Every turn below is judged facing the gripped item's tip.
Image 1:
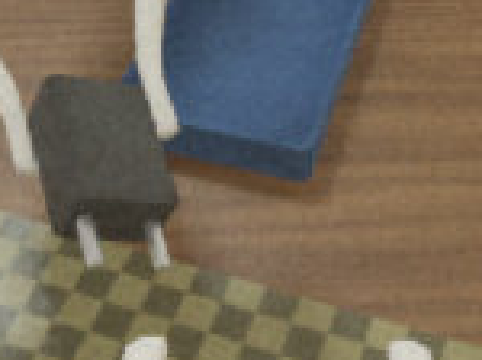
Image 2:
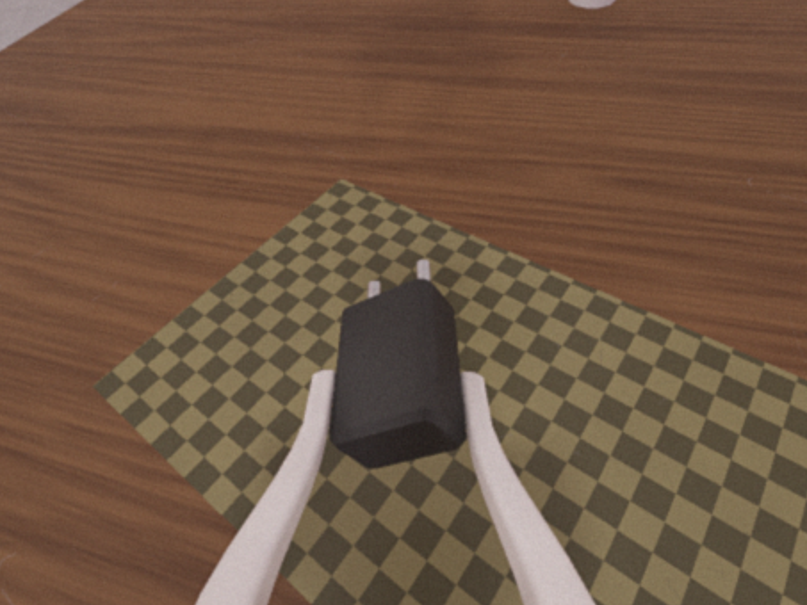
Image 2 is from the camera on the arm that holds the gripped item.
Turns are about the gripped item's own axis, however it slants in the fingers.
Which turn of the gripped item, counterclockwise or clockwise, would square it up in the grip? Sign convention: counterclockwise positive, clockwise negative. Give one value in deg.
+32
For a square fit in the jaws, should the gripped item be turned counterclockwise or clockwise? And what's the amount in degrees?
counterclockwise, 32°
